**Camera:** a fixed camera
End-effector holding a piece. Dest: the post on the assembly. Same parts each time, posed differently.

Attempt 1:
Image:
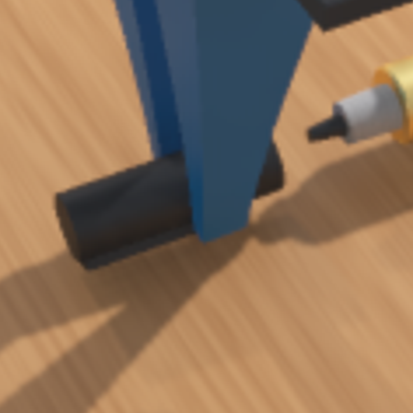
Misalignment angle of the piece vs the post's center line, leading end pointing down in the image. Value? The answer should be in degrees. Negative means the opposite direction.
0

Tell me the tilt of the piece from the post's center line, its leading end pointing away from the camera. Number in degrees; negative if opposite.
-3

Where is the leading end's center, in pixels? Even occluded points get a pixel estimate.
(270, 156)

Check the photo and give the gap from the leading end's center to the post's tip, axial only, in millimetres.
9.1

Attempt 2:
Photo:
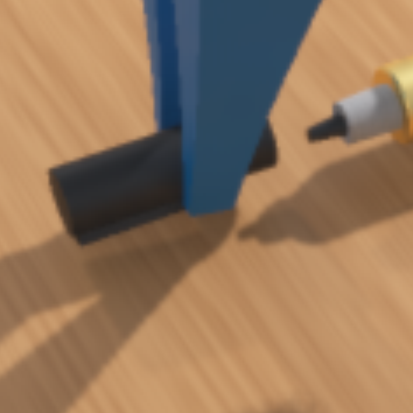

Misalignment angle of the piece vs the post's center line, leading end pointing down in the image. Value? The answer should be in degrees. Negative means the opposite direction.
1

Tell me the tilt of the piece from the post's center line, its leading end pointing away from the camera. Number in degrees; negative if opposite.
-4

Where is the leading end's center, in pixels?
(264, 132)

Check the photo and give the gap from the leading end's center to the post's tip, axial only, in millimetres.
8.0

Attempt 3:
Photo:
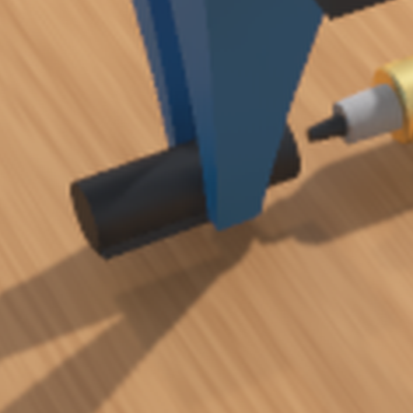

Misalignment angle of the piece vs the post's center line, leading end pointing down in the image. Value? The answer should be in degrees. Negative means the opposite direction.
0

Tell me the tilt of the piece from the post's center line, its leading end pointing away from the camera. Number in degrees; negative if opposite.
0

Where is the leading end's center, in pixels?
(285, 144)

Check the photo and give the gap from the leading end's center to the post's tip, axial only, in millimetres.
5.6

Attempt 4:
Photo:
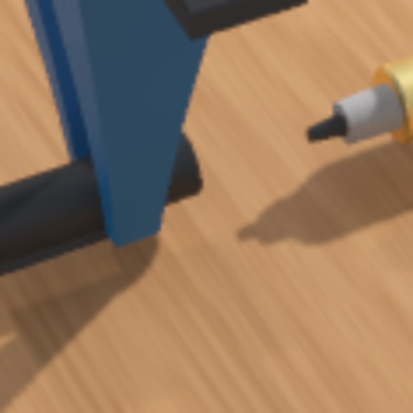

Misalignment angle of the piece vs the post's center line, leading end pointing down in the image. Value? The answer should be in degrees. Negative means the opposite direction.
1

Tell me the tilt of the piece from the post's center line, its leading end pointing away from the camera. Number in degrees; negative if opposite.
0

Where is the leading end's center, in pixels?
(188, 160)

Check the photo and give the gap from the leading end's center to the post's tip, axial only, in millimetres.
26.2

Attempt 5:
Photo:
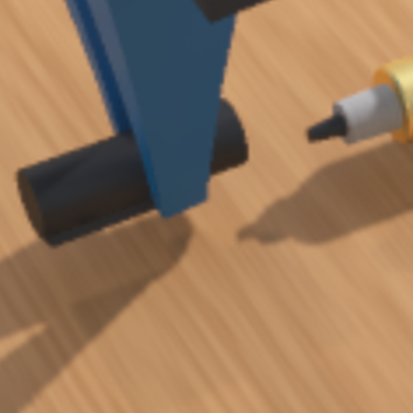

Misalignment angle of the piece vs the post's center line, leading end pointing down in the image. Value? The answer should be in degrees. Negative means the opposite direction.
0

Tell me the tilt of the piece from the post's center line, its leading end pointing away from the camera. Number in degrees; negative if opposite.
0

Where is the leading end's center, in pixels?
(233, 130)

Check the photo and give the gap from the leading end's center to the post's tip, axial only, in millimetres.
14.9
